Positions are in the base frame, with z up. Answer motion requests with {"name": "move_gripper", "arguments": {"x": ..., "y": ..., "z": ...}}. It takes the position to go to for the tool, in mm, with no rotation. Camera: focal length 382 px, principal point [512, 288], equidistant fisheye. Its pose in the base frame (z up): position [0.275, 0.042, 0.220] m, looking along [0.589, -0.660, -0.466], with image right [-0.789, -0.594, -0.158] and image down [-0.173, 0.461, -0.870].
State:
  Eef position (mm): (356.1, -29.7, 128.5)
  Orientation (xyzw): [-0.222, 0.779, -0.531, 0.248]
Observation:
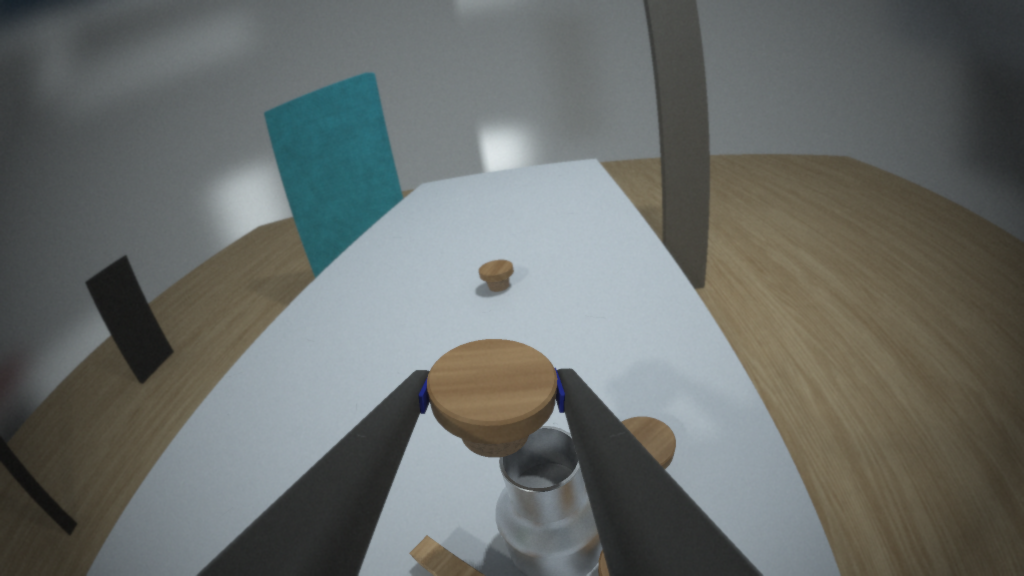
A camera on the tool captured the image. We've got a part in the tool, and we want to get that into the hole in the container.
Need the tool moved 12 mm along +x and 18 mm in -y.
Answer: {"name": "move_gripper", "arguments": {"x": 368.1, "y": -47.7, "z": 128.5}}

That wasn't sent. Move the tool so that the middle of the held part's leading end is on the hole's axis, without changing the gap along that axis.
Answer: {"name": "move_gripper", "arguments": {"x": 344.4, "y": -39.2, "z": 128.5}}

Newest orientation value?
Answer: [-0.222, 0.779, -0.531, 0.248]
